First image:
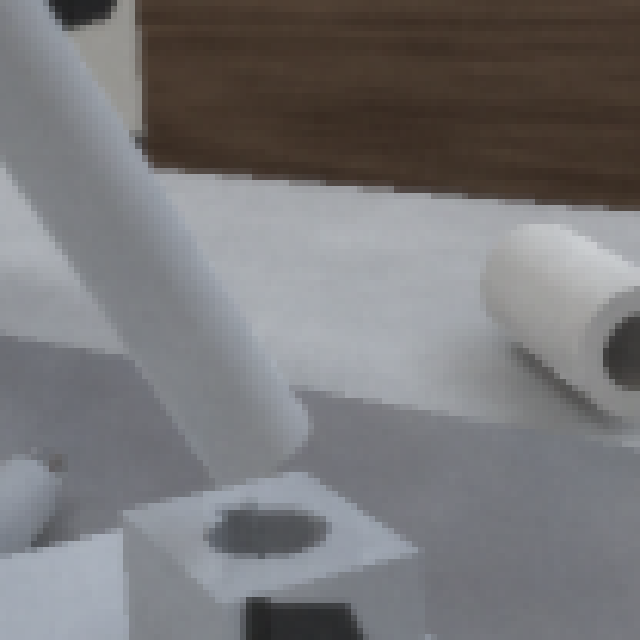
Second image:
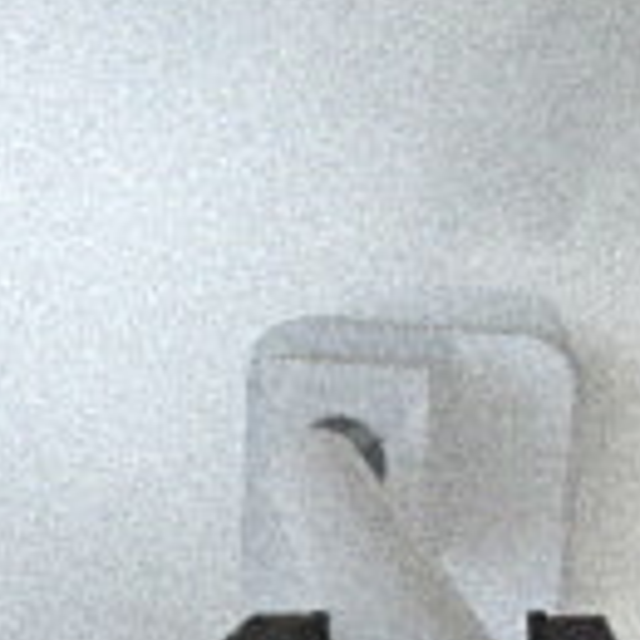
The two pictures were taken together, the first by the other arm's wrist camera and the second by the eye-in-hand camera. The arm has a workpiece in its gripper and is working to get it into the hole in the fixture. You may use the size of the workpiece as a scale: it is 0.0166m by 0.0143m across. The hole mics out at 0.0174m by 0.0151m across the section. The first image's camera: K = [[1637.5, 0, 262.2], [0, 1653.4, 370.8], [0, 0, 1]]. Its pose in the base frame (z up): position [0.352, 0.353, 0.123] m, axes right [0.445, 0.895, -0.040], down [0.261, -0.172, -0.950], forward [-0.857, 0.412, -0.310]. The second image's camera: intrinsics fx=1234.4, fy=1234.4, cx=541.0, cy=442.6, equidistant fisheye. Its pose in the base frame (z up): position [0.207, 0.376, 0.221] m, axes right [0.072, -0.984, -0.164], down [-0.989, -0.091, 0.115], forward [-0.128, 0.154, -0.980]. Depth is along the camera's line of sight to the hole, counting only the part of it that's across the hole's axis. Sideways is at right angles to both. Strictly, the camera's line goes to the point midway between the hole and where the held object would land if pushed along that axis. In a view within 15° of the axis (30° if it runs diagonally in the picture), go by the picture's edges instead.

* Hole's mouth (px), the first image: (265, 530)
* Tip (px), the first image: (261, 448)
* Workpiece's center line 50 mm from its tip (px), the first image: (43, 114)
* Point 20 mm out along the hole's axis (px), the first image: (259, 381)
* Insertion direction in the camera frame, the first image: [0.04, 0.95, 0.31]
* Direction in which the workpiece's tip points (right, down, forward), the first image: [0.50, 0.78, 0.39]
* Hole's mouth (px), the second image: (339, 465)
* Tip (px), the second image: (315, 475)
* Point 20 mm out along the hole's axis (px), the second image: (294, 483)
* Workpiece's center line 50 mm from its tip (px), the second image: (381, 592)
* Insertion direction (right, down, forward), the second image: [0.16, -0.11, 0.98]
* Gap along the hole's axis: 11.2 mm
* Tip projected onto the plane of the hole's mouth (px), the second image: (340, 465)
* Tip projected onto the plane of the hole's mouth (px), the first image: (264, 530)
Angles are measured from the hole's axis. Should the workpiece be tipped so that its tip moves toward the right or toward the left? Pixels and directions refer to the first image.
Its tip should move toward the left.
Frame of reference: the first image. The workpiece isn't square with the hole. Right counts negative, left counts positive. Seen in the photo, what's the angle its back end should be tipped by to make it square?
-28°
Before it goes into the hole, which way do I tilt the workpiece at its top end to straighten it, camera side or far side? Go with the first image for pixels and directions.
Far side
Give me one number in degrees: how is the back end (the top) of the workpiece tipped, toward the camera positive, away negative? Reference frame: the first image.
+8°
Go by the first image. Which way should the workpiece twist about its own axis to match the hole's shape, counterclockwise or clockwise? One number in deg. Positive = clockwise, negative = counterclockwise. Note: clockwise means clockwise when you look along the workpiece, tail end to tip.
3
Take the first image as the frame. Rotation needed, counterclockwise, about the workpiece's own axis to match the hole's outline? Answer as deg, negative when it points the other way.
-3
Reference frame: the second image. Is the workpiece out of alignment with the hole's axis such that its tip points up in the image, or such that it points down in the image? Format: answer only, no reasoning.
Up
